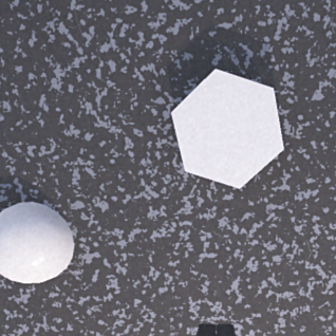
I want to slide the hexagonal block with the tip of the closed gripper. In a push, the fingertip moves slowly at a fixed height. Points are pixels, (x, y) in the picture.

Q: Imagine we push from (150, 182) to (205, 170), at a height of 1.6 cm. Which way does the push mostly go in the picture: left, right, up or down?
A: right

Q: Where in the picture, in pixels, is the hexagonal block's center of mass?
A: (227, 131)

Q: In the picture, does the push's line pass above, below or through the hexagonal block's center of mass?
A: Below it

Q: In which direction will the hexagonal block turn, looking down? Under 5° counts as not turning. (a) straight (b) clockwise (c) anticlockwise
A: c
